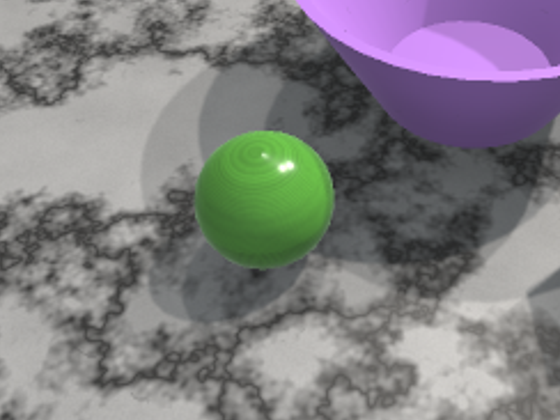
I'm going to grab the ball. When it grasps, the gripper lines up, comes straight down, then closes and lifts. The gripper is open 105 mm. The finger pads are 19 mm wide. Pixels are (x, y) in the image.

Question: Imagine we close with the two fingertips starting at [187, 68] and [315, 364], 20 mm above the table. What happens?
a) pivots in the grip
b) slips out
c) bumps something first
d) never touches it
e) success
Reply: e
